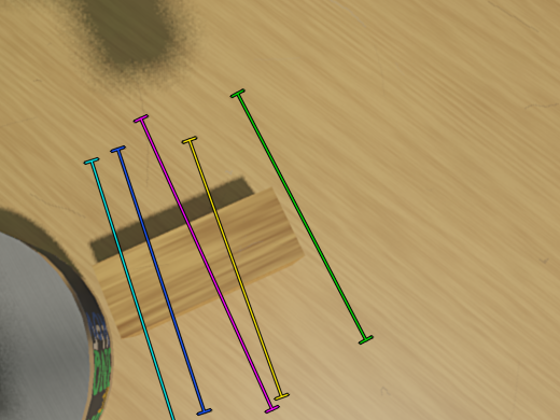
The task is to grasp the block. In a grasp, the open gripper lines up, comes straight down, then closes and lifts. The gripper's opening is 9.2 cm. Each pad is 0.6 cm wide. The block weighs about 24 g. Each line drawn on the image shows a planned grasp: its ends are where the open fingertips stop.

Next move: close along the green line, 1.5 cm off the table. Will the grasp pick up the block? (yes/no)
no
